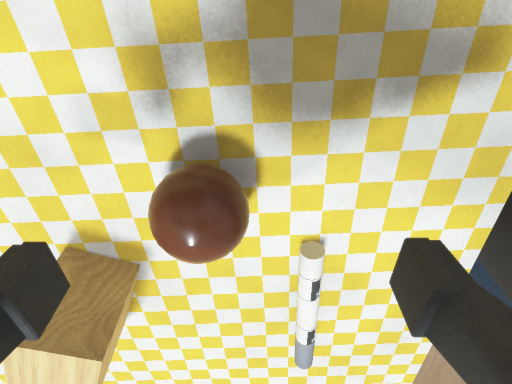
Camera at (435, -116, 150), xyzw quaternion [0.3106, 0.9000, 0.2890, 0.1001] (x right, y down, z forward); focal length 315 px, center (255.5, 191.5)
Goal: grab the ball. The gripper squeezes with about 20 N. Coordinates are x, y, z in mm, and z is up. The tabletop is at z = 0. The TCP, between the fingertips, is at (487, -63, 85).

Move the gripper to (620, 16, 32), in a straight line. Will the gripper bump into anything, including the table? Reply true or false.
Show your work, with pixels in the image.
Path of the gripper's tip: (227, 262) to (165, 344)
Height above the table: 85 mm to 32 mm
After 90 mm, a finger hits the block at (56, 353).
Answer: true
